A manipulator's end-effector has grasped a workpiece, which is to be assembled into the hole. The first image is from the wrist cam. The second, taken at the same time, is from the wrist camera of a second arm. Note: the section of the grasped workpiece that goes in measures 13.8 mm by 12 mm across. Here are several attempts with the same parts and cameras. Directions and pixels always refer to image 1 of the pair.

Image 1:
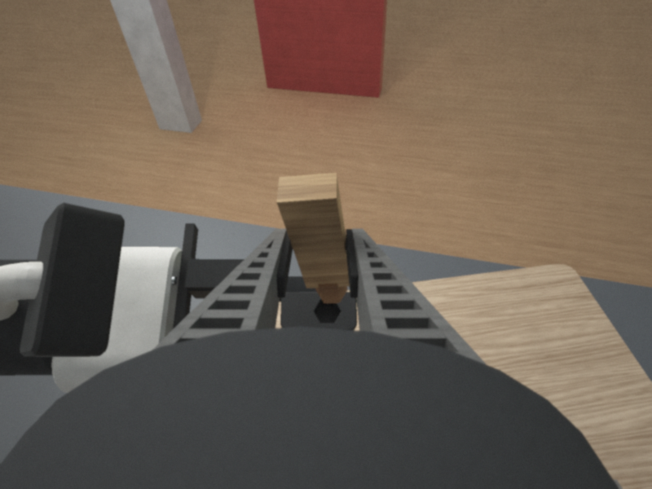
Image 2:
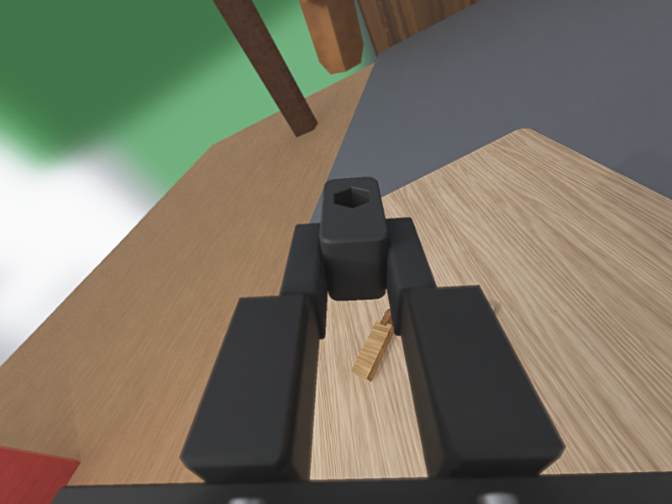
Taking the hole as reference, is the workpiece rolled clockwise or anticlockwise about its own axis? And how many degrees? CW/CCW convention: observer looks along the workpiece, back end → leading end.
0°
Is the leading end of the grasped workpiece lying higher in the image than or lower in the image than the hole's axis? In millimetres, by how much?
0.2 mm lower
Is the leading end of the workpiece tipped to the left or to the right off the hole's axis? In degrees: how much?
8° right
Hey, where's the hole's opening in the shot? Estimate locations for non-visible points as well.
[327, 311]
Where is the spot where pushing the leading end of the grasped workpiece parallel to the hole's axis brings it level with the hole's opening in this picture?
[331, 311]
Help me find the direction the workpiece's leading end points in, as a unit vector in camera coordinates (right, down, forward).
[0.13, 0.56, 0.82]
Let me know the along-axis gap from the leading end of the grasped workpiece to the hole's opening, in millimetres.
39.1

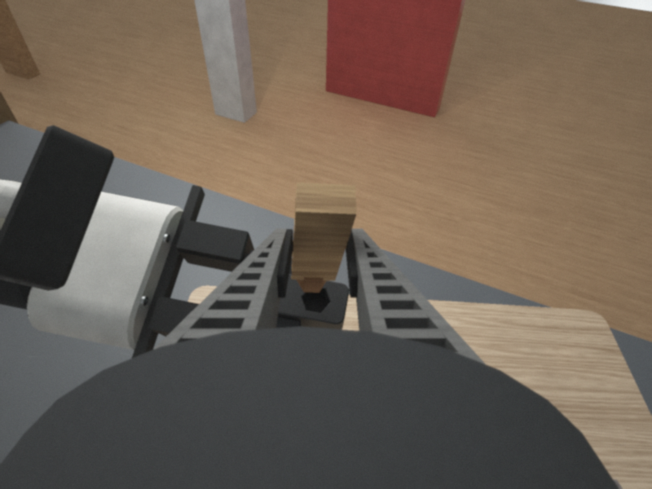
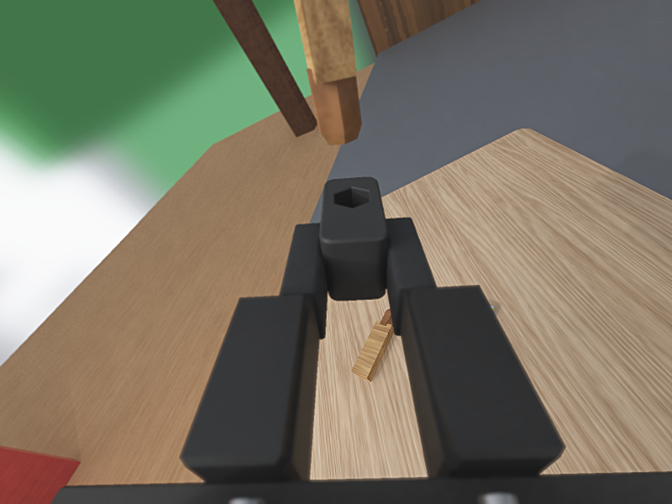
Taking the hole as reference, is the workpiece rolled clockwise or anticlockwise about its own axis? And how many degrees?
11° anticlockwise
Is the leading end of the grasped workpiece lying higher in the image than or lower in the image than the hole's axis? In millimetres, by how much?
2.5 mm higher
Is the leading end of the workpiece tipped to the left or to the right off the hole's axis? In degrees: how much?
6° left
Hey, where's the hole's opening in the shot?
[315, 299]
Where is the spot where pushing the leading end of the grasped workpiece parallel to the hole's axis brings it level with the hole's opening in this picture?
[312, 294]
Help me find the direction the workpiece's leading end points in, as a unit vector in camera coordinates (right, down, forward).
[-0.10, 0.44, 0.89]
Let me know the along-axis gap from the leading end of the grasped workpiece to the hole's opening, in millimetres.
20.8

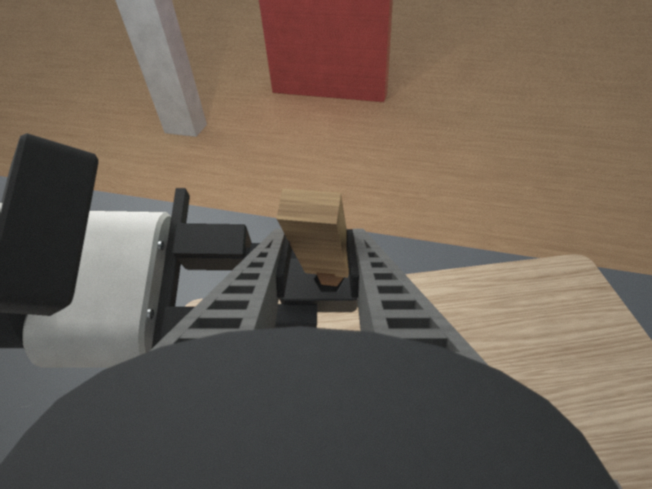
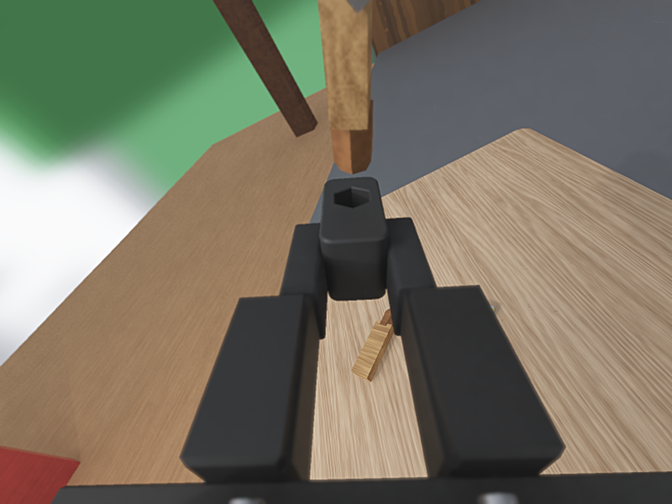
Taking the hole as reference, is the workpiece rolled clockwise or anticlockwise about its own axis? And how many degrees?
8° clockwise
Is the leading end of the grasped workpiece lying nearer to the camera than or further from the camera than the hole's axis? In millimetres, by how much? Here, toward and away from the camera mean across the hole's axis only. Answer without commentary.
1.1 mm nearer
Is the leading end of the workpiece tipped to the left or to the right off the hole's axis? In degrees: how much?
6° right
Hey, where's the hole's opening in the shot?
[329, 279]
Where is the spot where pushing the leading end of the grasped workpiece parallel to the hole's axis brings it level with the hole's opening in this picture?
[331, 281]
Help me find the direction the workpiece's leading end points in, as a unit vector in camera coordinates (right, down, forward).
[0.11, 0.36, 0.93]
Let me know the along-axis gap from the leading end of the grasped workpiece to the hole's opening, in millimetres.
10.8

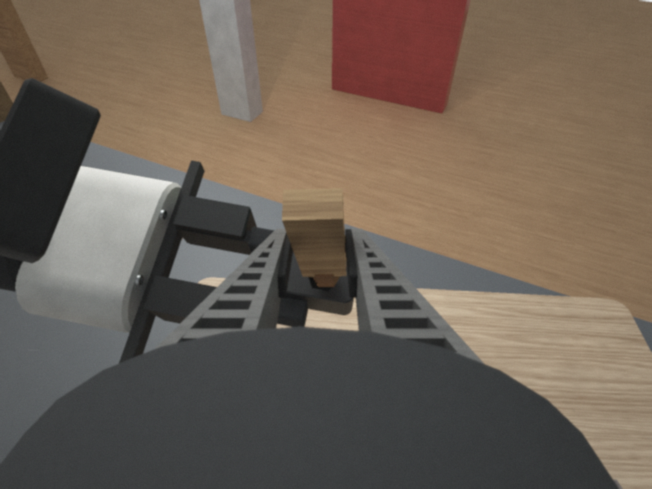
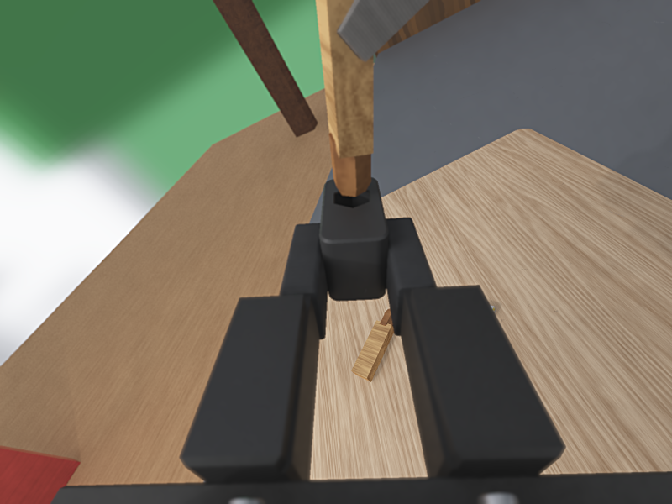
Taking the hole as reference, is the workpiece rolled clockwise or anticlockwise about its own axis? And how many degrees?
11° anticlockwise
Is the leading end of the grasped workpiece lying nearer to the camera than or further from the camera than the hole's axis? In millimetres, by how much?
0.7 mm nearer
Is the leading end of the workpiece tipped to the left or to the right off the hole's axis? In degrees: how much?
2° right
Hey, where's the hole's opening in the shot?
[323, 276]
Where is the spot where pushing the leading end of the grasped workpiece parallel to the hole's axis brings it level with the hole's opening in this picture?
[326, 277]
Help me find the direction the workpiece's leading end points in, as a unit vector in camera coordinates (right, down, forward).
[0.06, 0.37, 0.93]
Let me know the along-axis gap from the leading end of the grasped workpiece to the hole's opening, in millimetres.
1.9
